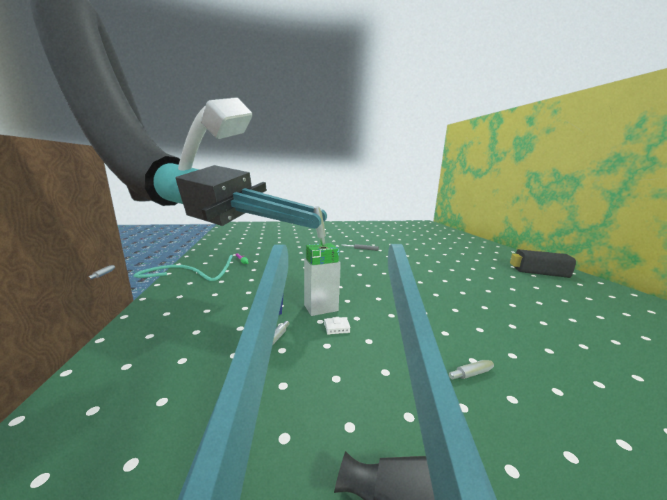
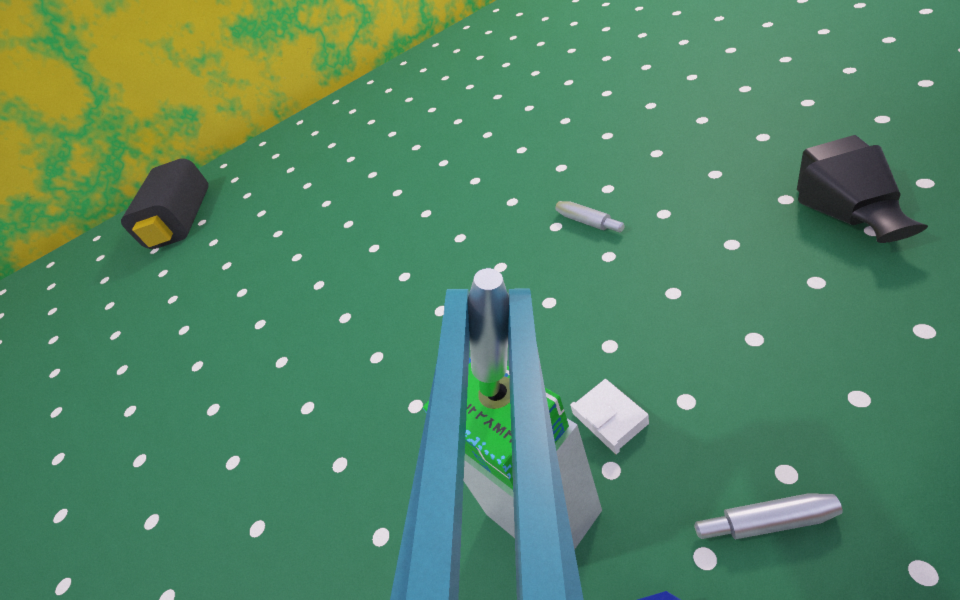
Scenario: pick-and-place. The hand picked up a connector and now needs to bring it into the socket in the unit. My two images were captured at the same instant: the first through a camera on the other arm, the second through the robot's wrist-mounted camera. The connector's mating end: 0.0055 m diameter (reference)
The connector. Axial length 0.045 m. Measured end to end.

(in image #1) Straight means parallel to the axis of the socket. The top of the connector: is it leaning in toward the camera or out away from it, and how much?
In toward the camera, 12 degrees
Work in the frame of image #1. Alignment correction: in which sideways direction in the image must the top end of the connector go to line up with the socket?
Right
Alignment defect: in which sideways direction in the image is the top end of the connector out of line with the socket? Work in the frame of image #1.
Left
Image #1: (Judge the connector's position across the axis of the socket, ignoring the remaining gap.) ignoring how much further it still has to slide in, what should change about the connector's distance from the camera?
make it closer
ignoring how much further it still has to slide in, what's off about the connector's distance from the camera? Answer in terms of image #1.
it's too far
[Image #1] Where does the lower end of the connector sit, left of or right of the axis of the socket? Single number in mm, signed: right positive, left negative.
-0.2
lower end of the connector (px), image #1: (323, 244)
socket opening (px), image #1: (323, 247)
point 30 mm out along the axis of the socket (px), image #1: (323, 221)
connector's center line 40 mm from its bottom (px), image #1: (317, 211)
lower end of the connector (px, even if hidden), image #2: (489, 389)
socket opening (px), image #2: (496, 391)
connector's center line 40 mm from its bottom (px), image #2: (488, 294)
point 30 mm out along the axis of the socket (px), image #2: (465, 323)
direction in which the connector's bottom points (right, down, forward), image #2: [0.02, 0.65, 0.76]
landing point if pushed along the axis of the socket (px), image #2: (492, 395)
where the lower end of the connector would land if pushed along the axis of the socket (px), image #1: (323, 247)
